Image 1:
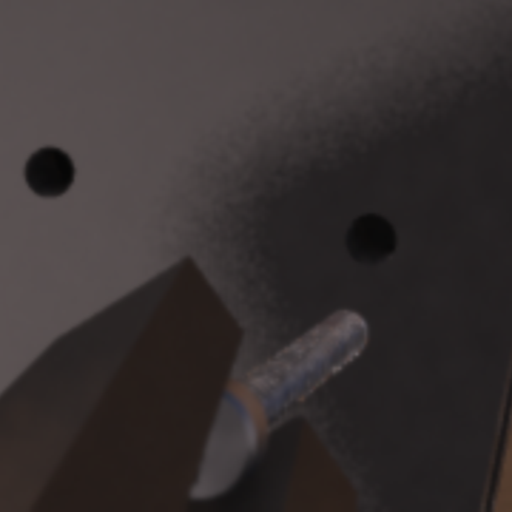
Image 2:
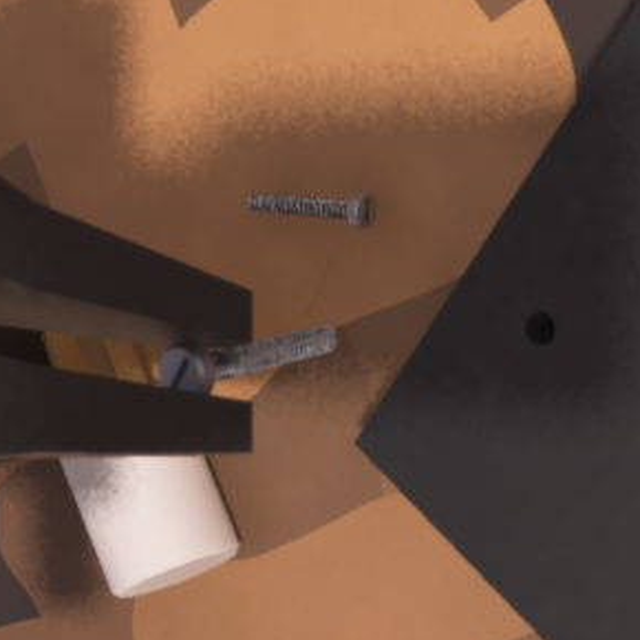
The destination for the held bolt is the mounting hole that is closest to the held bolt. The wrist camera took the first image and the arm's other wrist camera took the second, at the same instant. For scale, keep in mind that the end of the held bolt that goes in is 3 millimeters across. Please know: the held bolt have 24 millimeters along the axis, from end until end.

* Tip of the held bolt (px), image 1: (346, 333)
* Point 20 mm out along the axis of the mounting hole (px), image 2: (455, 334)

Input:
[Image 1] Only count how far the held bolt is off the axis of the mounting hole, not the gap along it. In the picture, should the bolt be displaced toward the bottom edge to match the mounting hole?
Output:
Yes

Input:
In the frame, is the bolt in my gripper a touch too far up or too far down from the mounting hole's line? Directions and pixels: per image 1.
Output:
up
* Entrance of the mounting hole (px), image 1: (371, 239)
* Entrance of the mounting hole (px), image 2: (540, 328)
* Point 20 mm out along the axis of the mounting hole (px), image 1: (314, 307)

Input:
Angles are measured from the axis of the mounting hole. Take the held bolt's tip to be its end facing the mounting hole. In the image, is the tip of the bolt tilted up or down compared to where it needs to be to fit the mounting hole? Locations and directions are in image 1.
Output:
down

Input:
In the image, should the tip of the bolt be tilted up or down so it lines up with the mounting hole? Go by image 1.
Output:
up
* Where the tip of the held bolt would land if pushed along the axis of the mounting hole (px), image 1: (440, 205)
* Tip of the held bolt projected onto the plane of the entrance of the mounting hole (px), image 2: (496, 327)
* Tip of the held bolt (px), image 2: (326, 338)

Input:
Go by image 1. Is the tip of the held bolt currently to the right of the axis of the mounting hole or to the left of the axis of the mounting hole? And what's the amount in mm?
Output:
Right, 5.9 mm

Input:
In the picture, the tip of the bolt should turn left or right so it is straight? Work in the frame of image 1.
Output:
left

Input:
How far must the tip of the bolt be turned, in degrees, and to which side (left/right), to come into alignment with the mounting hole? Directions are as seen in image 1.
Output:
4.9 degrees, left
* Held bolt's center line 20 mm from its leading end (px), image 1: (231, 420)
